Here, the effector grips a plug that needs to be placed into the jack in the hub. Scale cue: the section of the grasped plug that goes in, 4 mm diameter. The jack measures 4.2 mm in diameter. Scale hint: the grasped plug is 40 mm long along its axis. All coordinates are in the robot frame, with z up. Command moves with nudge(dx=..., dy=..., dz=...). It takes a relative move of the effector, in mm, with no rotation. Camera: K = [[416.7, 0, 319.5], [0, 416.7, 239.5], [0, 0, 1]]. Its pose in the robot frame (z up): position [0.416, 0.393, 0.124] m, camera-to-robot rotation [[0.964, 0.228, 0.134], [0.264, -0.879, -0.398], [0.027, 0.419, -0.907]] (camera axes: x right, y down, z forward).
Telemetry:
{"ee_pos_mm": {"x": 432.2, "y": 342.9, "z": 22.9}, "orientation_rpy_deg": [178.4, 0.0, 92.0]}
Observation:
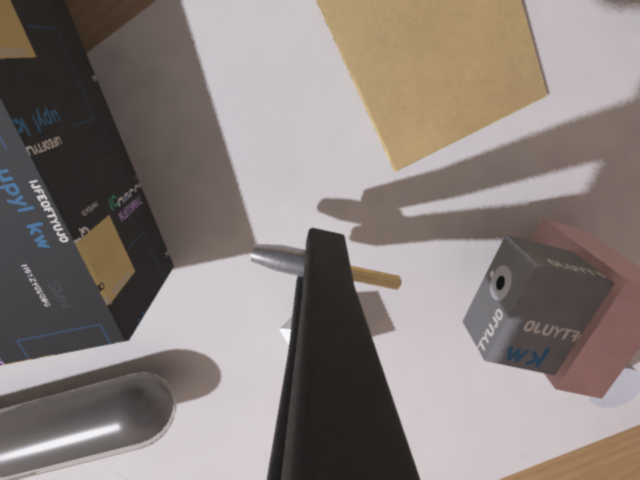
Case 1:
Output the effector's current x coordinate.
432.2
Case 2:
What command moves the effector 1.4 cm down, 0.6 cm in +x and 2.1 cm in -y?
nudge(dx=6.0, dy=-21.0, dz=-14.0)
